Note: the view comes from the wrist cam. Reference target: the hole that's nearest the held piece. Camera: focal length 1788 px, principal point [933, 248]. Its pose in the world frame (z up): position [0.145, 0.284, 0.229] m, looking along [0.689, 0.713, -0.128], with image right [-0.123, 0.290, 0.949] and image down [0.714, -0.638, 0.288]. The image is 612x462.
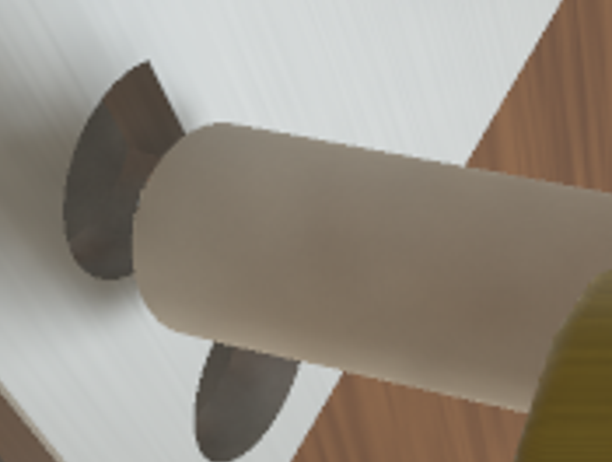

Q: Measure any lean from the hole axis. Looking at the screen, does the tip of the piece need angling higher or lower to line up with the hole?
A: Higher

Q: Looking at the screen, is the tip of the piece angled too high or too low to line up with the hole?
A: Too low

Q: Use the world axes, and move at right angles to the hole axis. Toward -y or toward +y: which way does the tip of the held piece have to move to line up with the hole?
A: -y

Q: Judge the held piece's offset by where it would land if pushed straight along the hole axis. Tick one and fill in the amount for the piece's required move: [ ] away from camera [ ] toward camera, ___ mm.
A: Toward camera, 7.2 mm

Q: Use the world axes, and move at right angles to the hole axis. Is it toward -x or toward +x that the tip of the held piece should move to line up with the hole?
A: -x

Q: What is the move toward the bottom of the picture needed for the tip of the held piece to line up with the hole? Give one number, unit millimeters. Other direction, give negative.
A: -3.2

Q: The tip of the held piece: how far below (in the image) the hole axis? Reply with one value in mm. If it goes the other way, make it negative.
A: 3.2

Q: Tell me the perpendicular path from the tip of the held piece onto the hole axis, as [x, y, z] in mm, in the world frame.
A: [-7.6, -2.1, 0.0]

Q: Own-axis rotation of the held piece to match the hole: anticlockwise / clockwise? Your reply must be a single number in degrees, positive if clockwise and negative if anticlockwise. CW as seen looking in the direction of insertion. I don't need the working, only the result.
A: -34.6

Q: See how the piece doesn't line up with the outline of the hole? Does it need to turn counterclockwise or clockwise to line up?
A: counterclockwise

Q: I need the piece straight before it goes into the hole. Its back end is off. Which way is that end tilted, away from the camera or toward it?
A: Toward the camera.

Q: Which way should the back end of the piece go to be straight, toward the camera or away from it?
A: Away from the camera, by 10.3°.

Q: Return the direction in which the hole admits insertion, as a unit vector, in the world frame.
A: [0.00, 0.00, -1.00]

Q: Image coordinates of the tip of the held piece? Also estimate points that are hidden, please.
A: [203, 227]

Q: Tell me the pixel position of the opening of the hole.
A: [141, 168]

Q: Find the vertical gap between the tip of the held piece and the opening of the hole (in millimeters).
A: 3.3

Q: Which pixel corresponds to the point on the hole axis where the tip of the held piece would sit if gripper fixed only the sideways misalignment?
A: [175, 179]

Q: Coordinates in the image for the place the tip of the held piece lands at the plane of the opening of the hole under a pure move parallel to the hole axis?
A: [170, 216]
